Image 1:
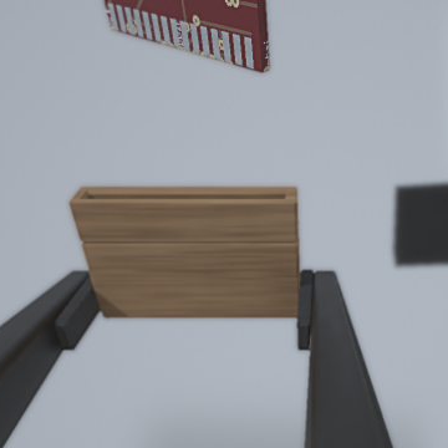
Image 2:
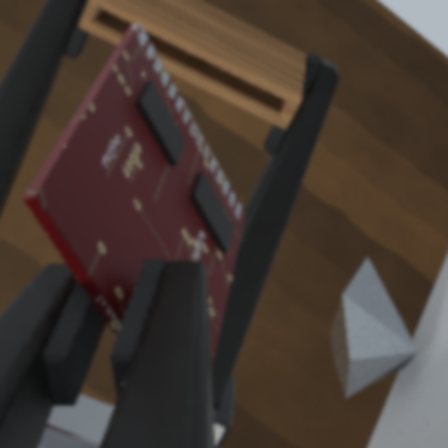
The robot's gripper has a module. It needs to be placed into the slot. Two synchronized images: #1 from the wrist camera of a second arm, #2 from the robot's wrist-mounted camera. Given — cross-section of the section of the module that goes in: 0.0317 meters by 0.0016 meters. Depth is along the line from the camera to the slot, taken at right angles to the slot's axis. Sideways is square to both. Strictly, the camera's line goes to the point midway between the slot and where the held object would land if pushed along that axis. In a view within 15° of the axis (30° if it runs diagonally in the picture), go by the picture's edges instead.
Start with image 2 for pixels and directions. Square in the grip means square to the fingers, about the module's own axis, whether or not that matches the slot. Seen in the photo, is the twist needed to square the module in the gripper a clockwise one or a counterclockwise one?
It's a clockwise twist.

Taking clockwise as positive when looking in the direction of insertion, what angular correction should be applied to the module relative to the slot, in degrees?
-39°

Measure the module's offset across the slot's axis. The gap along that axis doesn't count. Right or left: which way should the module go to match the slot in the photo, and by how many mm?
Left, 3.1 mm

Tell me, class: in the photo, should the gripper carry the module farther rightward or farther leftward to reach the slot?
It should carry it farther leftward.

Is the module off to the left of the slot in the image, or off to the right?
It's off to the right.

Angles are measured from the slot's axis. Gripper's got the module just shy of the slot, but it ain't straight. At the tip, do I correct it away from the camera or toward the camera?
Away

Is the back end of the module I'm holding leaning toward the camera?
No.

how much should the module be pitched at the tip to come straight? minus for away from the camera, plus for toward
-3°

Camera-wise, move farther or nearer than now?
Nearer
